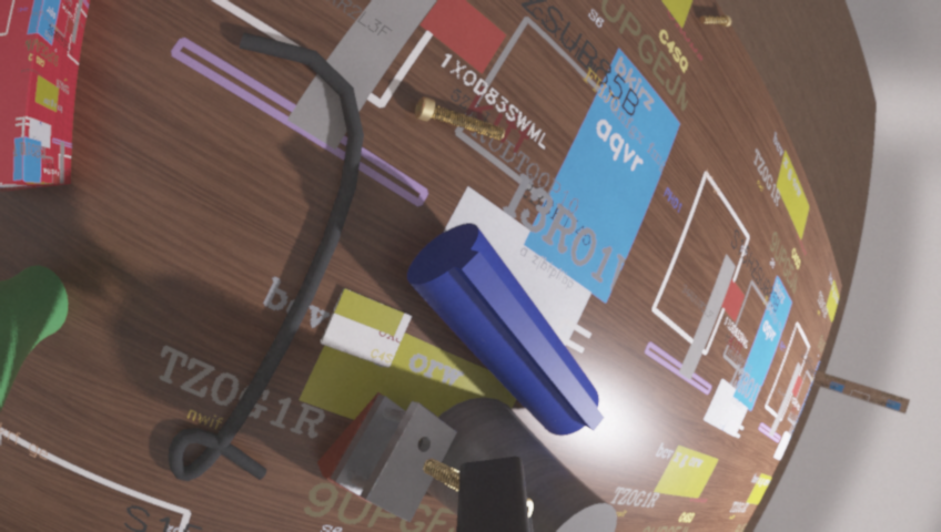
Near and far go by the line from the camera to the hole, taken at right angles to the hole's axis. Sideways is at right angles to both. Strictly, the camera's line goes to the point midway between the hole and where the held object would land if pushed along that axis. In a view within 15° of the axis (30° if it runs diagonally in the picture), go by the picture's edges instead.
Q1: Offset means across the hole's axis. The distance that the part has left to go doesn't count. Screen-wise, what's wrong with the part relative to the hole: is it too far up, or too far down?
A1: It's too far down on the screen.

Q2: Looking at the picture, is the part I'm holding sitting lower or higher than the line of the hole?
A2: lower

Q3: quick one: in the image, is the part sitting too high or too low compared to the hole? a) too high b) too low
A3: b

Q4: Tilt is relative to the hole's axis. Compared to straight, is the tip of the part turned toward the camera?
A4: Yes

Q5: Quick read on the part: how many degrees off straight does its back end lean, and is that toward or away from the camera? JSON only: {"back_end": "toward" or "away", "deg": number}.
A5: {"back_end": "away", "deg": 11}

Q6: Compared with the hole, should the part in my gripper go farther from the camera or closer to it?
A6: It should go farther from the camera.

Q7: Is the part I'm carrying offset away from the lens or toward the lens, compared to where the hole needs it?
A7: It's offset toward the lens.

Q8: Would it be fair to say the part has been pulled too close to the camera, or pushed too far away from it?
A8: pulled

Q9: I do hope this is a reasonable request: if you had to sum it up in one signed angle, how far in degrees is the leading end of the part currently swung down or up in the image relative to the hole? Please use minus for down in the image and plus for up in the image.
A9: +8°

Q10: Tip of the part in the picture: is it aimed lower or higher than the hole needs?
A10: higher

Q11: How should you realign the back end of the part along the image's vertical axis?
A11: Tilt it up
